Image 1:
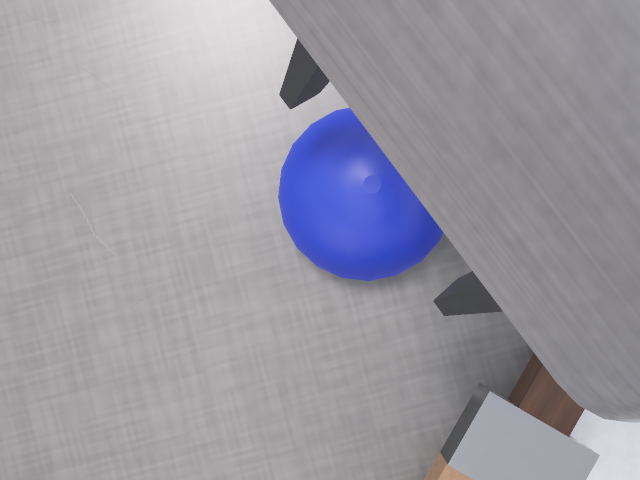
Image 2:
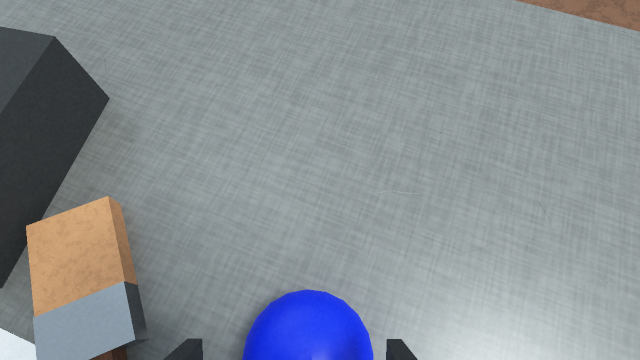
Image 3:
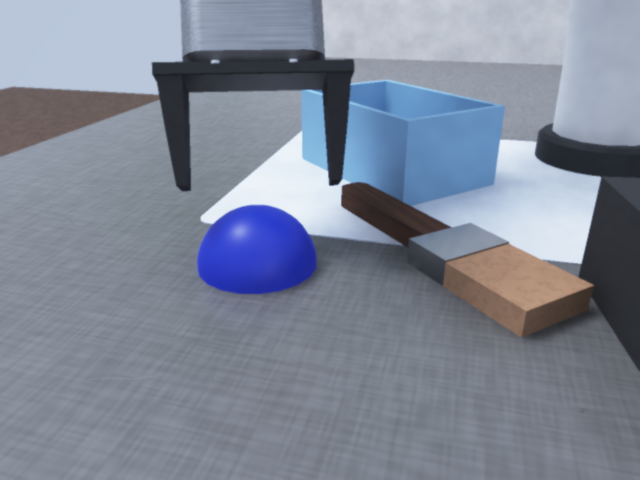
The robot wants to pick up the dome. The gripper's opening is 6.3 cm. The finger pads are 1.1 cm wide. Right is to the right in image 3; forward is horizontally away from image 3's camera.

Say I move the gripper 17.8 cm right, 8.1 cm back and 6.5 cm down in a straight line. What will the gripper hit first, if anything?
The paintbrush
